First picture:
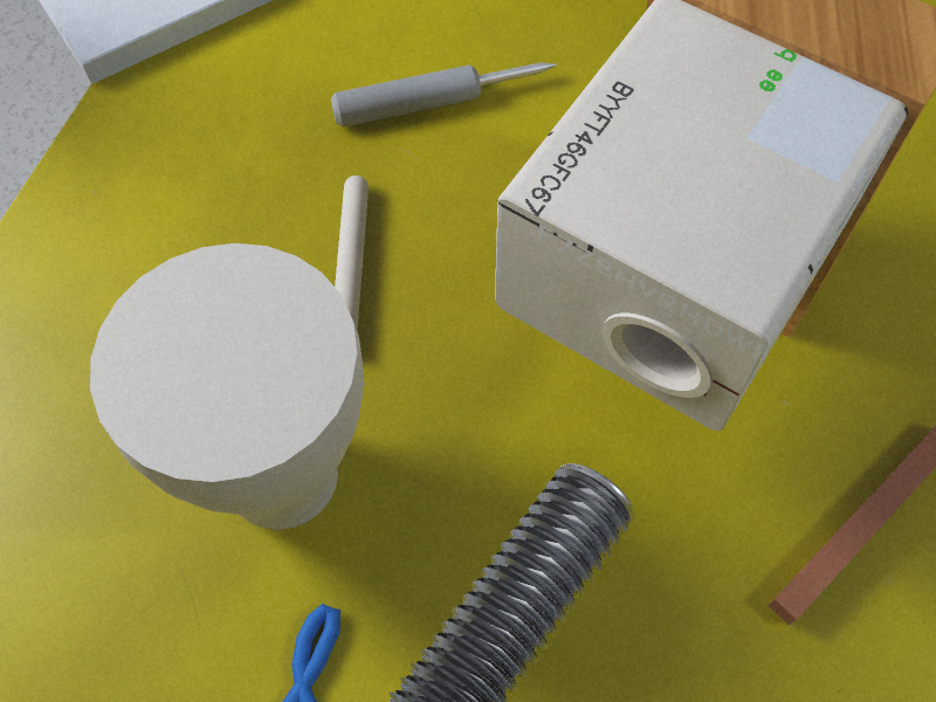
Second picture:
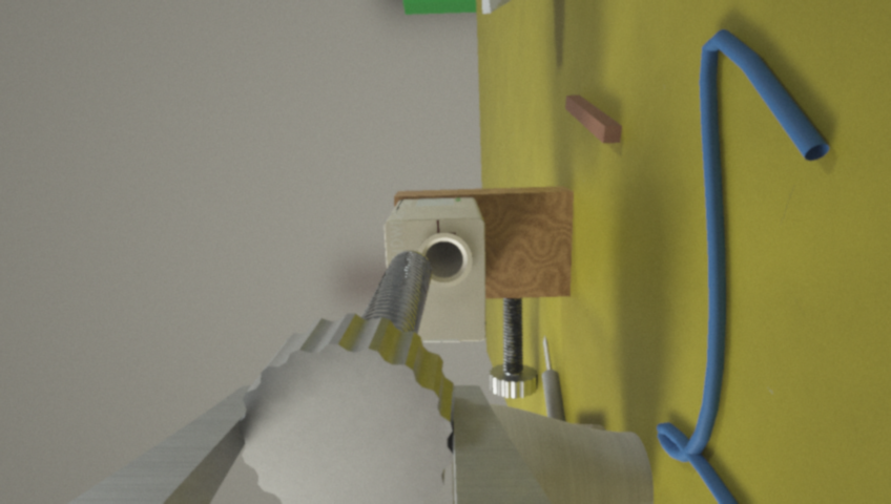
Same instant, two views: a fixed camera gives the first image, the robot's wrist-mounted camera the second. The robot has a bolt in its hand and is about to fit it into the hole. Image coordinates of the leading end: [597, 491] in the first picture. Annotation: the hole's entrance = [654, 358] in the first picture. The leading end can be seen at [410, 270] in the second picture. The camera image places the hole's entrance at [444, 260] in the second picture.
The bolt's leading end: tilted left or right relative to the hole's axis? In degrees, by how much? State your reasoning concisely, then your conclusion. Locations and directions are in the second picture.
Leading end at [410, 270]
50 mm back along its center line: [393, 316]
If it were straight, that would be at [401, 310]
The difference has a component of 8.2 px left
At about 2.87 px/mm, that's 8.2 / 2.87 = 2.9 mm
Its tail end leans asin(2.9 / 50) = 3° that way, so its leading end points right
=> Right, 3°
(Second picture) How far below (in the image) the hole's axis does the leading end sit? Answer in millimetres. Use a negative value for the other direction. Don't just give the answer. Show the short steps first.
Leading end at [410, 270], hole at [444, 260]
Gap along the axis ≈ 42.4 mm
Pushed straight in, it lands at [416, 248]
Its miss has a component of 12.4 px up in the image
Scale that way ≈ 1.83 px/mm
Offset = 12.4 / 1.83 = 6.8 mm
=> -6.8
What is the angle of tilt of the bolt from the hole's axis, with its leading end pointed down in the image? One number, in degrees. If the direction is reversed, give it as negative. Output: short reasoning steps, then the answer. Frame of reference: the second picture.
Leading end at [410, 270]
50 mm back along its center line: [393, 316]
If it were straight, that would be at [401, 310]
The difference has a component of 6.1 px down in the image
At about 2.7 px/mm, that's 6.1 / 2.7 = 2.3 mm
Its tail end leans asin(2.3 / 50) = 3° that way, so its leading end points up in the image
=> -3
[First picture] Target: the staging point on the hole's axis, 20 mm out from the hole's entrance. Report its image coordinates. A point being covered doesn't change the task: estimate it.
[613, 421]
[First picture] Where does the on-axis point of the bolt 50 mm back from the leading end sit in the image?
[459, 684]
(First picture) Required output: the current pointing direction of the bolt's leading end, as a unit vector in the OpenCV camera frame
[0.59, -0.69, 0.41]
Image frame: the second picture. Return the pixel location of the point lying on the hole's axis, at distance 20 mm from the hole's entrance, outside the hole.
[444, 271]
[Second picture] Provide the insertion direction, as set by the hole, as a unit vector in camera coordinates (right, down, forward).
[0.00, -0.24, 0.97]
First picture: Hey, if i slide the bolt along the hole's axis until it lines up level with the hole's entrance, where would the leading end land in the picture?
[691, 345]
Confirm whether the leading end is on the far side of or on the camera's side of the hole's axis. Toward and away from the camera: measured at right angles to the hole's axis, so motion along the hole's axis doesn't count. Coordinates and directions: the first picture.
Camera's side
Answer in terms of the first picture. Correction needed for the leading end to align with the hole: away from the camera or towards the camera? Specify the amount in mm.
Away, 15.2 mm
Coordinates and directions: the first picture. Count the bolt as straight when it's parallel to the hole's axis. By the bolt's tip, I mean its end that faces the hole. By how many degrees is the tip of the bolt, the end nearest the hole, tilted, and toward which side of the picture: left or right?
3° to the right
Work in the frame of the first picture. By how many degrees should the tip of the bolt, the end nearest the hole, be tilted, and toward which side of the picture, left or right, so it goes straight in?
3° to the left
